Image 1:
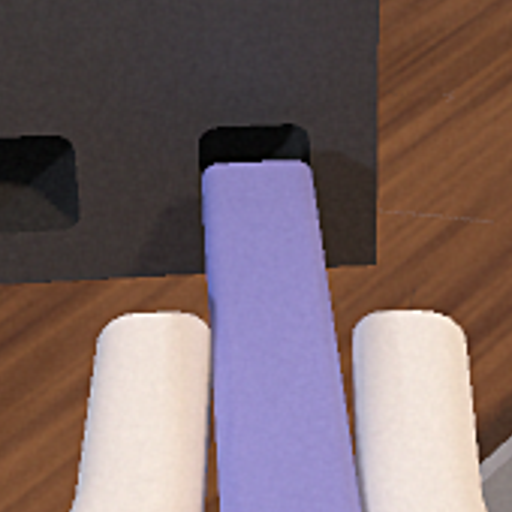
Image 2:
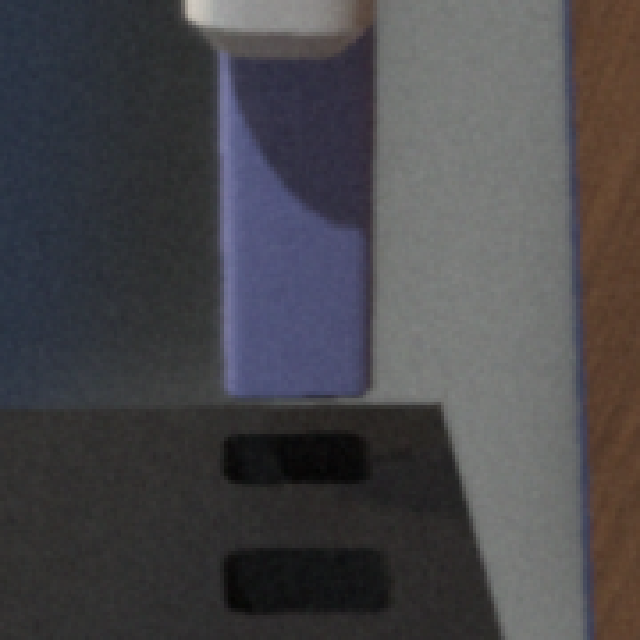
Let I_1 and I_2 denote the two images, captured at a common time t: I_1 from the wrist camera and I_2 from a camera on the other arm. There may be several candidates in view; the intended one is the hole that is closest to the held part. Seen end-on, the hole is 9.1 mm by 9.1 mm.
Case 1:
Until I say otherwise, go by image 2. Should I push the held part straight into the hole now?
Yes. It's lined up and straight, so guide it straight in.
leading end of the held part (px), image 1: (257, 206)
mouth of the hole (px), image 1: (254, 173)
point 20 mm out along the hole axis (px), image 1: (270, 311)
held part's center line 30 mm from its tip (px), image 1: (280, 436)
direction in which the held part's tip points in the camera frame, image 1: [-0.09, -0.56, 0.82]
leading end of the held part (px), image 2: (298, 378)
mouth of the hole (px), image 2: (296, 457)
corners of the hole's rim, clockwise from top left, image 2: (222, 434), (367, 432), (375, 483), (222, 485)
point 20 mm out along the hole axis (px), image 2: (297, 130)
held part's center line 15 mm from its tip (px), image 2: (297, 128)
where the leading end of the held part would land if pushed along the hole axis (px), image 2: (297, 458)
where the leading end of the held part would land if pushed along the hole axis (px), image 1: (254, 174)
